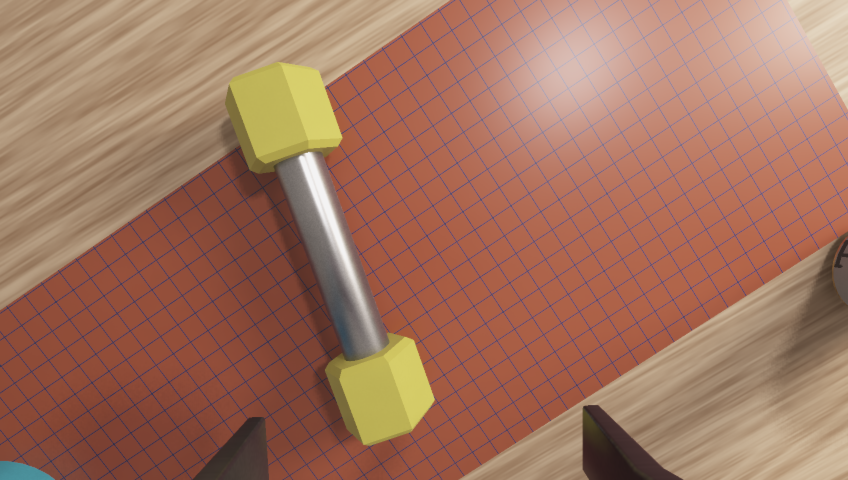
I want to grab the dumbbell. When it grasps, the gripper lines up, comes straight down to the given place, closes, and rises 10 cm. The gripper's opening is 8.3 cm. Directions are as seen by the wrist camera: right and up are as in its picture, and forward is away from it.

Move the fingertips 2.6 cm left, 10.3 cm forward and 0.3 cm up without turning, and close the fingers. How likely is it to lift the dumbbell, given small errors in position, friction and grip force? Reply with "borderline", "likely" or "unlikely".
borderline

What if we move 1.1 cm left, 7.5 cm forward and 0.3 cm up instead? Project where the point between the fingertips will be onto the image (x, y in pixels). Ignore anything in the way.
(400, 355)

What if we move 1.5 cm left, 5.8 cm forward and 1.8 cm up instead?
(387, 330)
